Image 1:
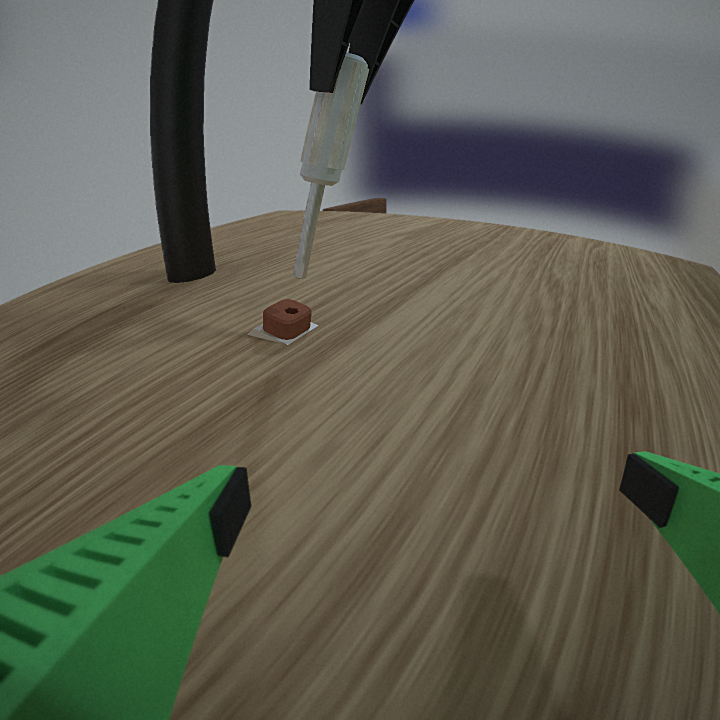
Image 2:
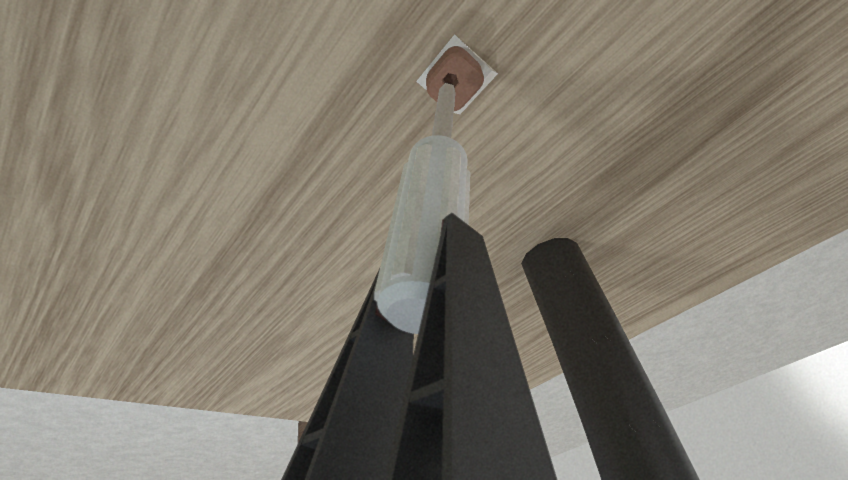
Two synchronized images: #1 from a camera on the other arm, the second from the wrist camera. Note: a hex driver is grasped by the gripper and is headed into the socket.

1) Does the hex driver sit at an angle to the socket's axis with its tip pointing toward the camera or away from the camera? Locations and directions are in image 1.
Toward
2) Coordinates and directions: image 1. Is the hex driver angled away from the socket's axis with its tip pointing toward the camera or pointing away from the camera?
Toward
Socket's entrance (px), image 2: (450, 81)
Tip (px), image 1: (299, 277)
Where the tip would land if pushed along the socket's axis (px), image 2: (445, 72)
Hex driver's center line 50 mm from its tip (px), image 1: (315, 194)
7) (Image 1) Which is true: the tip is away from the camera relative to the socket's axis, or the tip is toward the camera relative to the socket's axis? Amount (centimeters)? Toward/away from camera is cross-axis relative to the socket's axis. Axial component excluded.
Toward, 0.43 cm
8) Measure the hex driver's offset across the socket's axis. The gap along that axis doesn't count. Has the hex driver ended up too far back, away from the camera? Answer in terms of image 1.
No
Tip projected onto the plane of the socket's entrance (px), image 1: (296, 314)
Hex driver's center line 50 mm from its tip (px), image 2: (440, 146)
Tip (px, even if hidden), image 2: (447, 90)
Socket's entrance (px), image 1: (291, 310)
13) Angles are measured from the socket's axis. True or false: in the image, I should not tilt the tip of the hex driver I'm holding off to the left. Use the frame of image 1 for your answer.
True
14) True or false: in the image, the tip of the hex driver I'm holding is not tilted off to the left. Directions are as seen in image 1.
False
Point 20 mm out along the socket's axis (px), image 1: (293, 281)
